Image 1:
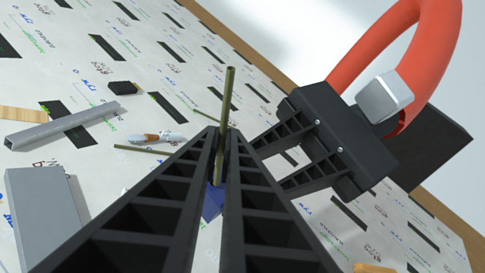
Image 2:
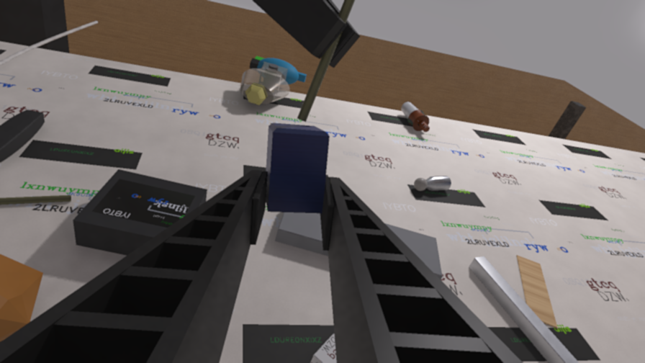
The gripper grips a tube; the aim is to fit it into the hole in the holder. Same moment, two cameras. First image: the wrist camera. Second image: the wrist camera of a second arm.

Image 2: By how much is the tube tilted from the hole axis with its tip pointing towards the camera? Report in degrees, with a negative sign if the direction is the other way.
1
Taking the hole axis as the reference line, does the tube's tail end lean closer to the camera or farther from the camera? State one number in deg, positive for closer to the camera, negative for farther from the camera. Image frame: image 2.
-1
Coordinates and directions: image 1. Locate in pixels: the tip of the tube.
(216, 183)
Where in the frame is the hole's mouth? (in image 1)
(213, 182)
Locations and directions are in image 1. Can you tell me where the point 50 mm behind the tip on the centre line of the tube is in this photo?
(224, 121)
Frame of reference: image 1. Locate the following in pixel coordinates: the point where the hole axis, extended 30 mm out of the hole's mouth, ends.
(227, 160)
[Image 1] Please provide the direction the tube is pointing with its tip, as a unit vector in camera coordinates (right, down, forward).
[-0.14, 0.74, 0.66]
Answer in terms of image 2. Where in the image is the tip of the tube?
(301, 120)
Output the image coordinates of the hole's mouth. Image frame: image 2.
(305, 126)
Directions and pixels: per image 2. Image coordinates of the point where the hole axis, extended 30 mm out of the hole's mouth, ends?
(311, 53)
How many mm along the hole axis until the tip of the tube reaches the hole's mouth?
2.4 mm
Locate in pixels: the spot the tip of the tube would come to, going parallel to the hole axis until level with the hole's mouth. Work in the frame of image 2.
(300, 125)
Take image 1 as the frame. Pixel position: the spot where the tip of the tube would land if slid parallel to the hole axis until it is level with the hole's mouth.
(215, 185)
